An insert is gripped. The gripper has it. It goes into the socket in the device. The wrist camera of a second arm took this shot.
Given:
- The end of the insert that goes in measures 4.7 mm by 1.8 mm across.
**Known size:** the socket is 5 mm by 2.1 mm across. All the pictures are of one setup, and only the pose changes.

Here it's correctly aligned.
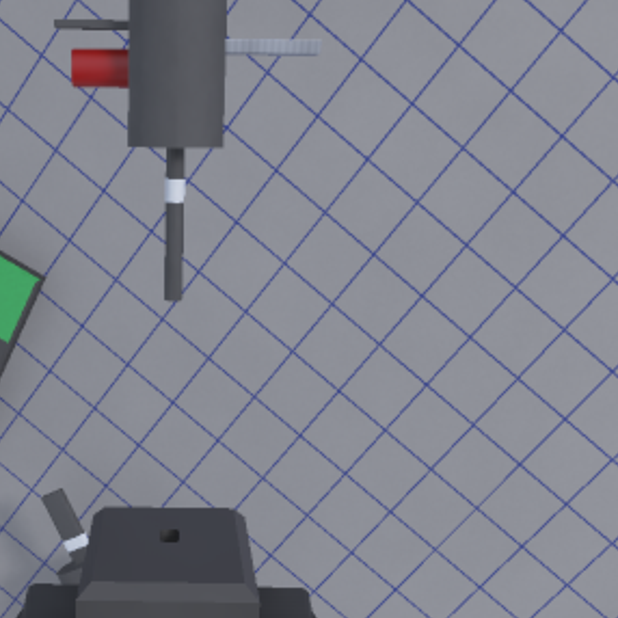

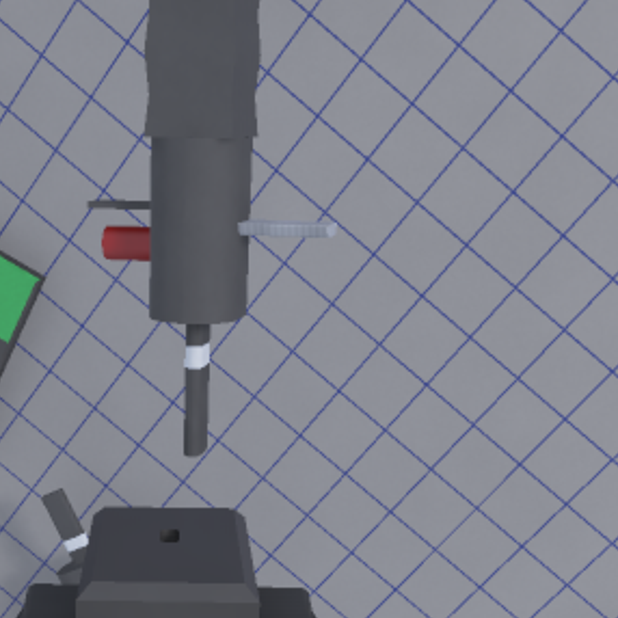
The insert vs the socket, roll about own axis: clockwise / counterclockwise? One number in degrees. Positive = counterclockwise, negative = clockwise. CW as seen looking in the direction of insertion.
-15
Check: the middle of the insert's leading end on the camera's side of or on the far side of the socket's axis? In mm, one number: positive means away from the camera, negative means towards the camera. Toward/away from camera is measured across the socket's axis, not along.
2.3
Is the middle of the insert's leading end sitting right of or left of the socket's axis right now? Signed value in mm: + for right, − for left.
2.6
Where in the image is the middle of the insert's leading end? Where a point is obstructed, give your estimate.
(195, 452)
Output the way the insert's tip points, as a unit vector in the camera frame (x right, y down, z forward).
[-0.01, 0.93, 0.36]

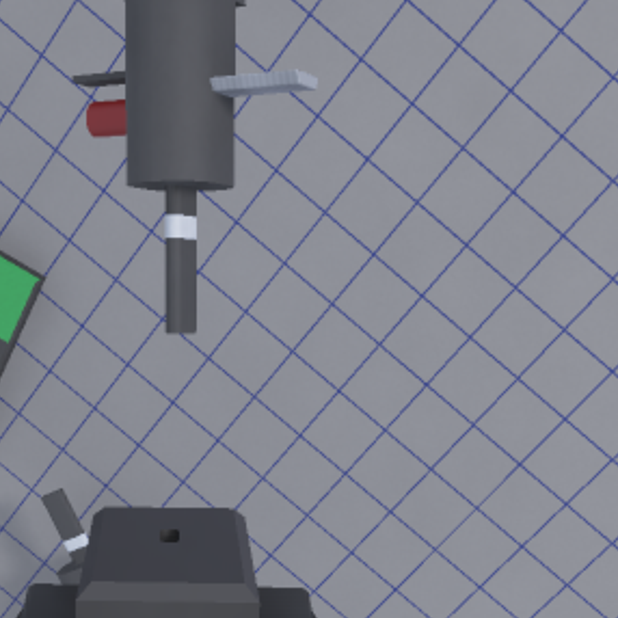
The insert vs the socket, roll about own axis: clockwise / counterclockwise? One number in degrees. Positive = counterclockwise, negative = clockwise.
-27
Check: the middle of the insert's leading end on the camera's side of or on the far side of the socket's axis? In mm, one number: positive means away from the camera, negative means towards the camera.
0.8
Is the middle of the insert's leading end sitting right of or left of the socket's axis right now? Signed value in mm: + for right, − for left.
0.8
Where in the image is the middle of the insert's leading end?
(181, 333)
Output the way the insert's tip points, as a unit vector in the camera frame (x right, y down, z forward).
[0.01, 0.97, 0.23]

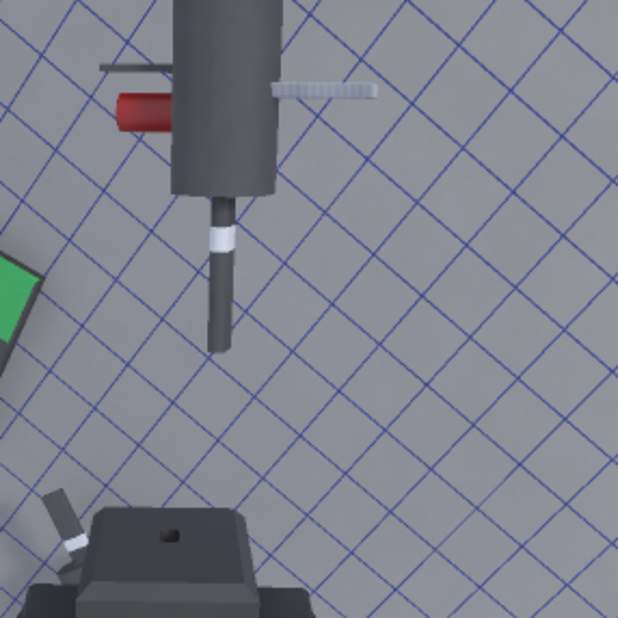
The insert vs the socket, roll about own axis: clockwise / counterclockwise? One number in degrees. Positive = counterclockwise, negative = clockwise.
-12
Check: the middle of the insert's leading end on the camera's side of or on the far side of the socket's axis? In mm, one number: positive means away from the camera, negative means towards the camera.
-7.0
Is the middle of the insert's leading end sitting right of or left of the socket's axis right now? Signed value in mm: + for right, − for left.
4.6
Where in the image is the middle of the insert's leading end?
(219, 349)
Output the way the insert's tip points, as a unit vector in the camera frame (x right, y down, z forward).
[-0.01, 0.93, 0.36]

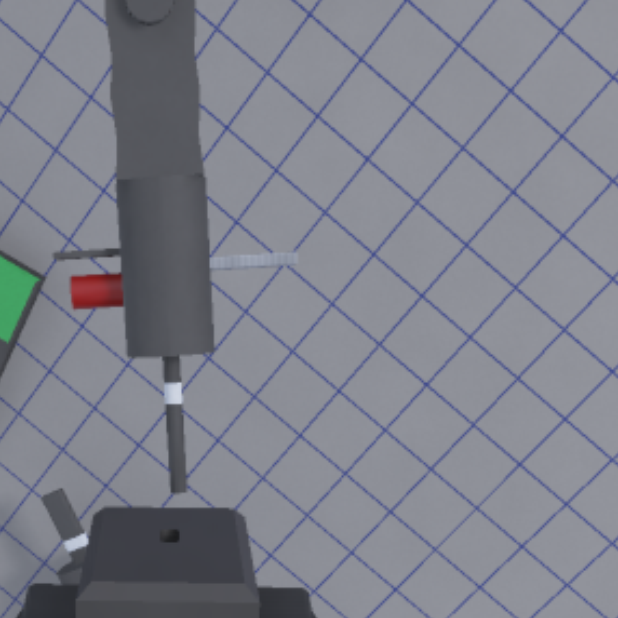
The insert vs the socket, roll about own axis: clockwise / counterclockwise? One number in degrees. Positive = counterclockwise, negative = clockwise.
0
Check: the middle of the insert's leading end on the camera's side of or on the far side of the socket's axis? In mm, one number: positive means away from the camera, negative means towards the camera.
1.5
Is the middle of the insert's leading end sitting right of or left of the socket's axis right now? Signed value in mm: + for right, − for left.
0.9
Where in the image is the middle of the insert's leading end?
(178, 490)
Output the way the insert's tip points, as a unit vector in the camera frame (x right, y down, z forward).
[0.06, 0.97, 0.23]
